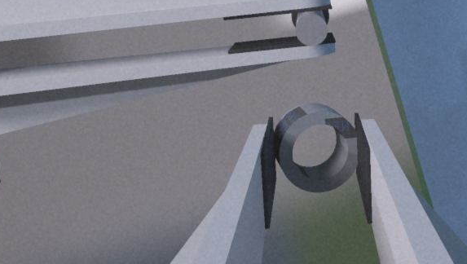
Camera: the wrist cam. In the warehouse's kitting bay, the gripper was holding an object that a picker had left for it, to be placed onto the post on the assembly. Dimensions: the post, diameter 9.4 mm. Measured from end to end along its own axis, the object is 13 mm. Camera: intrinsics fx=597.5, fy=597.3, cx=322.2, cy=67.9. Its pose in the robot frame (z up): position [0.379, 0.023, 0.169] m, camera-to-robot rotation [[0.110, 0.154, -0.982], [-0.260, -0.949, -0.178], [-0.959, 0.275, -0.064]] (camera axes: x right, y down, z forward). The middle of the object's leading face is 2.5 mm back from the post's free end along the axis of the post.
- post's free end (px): (311, 30)
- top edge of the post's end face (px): (311, 14)
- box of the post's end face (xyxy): [295, 14, 327, 45]
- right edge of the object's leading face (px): (348, 138)
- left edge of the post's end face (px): (295, 30)
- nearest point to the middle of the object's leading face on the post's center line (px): (311, 31)
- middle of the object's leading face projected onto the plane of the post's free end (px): (310, 138)
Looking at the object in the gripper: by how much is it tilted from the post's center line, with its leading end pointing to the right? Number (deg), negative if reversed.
-12
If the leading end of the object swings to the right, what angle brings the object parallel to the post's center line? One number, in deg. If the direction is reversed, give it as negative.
12
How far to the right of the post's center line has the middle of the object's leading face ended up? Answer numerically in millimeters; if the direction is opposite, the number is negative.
-0.4
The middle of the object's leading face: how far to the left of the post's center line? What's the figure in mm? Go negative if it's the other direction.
0.4
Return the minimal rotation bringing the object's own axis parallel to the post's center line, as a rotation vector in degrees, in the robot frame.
[0, -12, 1]
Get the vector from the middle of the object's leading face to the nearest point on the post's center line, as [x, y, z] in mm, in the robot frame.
[0.8, 31.6, -8.9]
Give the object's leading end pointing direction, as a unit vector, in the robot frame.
[-0.99, 0.01, 0.13]
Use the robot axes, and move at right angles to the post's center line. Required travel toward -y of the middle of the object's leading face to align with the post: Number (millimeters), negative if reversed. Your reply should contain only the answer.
-31.6
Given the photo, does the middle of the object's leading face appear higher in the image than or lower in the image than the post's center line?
lower
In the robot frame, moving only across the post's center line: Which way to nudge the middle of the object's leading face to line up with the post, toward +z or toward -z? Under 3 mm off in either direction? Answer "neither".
-z
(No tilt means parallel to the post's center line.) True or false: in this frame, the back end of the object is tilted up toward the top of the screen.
True
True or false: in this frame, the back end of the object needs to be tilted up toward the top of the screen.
False
